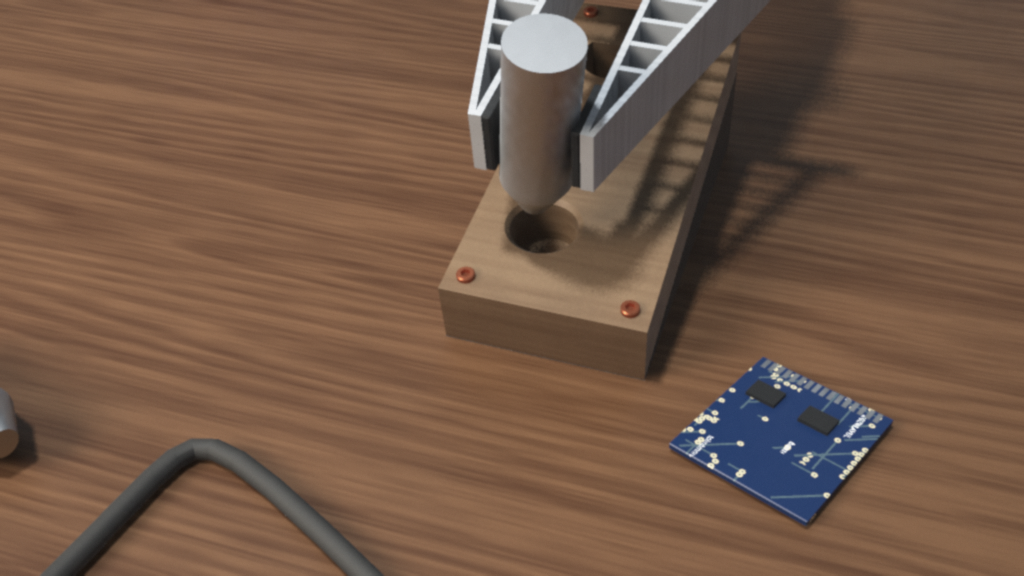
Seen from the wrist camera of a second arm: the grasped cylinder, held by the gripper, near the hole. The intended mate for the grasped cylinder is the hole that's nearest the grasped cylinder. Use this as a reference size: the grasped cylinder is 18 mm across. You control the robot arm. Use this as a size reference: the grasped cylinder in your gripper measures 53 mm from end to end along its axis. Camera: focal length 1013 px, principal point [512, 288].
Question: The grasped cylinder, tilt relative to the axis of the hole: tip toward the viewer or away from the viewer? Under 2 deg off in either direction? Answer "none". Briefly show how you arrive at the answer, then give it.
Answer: If it were straight, the grasped cylinder would be seen about 46° from end-on
It's seen about 39° from end-on
Its tail end leans 46 - 39 = 7° toward the viewer, so its tip points away from the viewer
Final answer: Away
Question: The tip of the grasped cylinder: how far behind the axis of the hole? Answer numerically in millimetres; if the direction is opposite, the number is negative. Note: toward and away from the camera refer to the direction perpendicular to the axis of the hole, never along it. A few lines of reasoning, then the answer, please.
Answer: Tip at [534, 203], hole at [543, 224]
Gap along the axis ≈ 12.4 mm
Pushed straight in, it lands at [537, 238]
Its miss has a component of 12.9 px toward the viewer
Scale that way ≈ 2.74 px/mm
Offset = 12.9 / 2.74 = 4.7 mm
Final answer: -4.7
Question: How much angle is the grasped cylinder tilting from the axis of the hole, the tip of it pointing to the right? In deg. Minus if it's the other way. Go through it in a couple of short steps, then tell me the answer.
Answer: Tip at [534, 203]
50 mm back along its center line: [543, 52]
If it were straight, that would be at [524, 34]
The difference has a component of 18.6 px to the right
At about 4.73 px/mm, that's 18.6 / 4.73 = 3.9 mm
Its tail end leans asin(3.9 / 50) = 4° that way, so its tip points to the left
Final answer: -4
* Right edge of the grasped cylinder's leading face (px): [548, 203]
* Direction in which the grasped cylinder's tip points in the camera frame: [-0.02, 0.57, 0.82]
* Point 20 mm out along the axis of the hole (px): [540, 167]
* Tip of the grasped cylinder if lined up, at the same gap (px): [541, 190]
